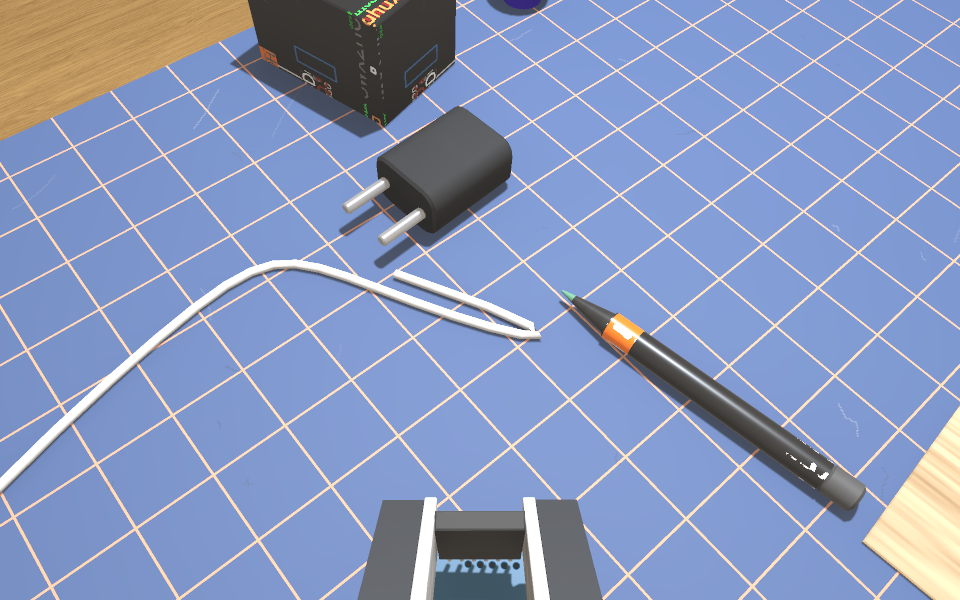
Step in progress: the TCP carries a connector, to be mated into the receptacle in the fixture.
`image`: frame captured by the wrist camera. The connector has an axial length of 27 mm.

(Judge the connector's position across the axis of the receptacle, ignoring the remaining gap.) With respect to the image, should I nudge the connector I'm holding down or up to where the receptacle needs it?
down
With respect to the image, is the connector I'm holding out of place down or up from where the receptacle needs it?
up
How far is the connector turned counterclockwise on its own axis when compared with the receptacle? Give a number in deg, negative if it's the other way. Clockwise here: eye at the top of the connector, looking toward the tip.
+2
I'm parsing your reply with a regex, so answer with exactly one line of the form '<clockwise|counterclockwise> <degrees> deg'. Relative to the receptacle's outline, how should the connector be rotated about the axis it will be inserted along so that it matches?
clockwise 2 deg
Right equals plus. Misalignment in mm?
-4.0 mm
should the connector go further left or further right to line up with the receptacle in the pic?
further right
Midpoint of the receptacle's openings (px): (498, 565)
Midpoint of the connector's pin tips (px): (479, 559)
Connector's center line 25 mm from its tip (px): (479, 523)
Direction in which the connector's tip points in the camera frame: [0.00, 0.54, 0.84]
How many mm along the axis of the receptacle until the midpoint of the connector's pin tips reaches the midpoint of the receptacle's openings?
Can't tell exactly from nearly end-on: probably 0 to 8 mm. A side view would settle it.
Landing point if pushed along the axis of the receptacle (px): (479, 561)
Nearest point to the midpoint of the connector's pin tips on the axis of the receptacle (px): (498, 562)
